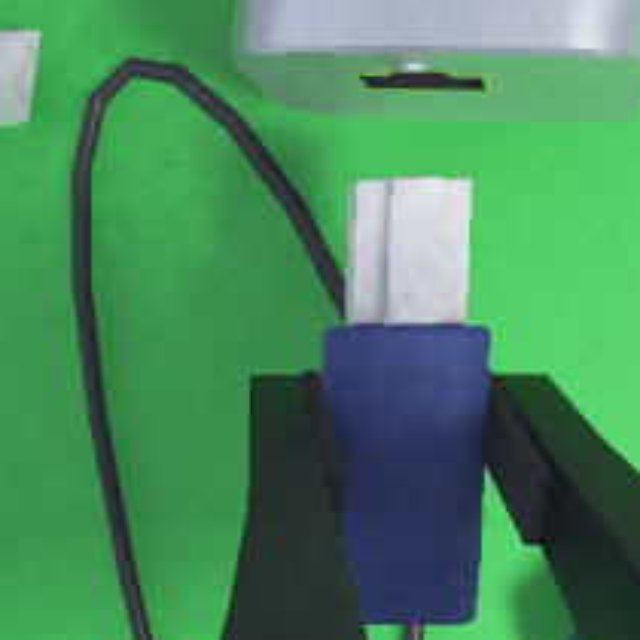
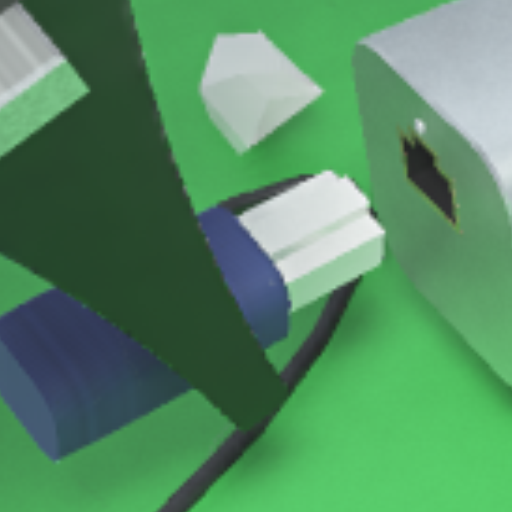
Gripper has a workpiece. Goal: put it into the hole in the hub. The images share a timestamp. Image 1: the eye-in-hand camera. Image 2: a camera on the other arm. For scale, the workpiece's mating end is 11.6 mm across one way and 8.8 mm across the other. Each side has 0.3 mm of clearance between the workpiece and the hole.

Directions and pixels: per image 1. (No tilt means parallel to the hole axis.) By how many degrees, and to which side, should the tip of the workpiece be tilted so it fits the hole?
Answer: 6° to the right

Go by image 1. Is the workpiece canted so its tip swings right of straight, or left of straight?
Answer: Left
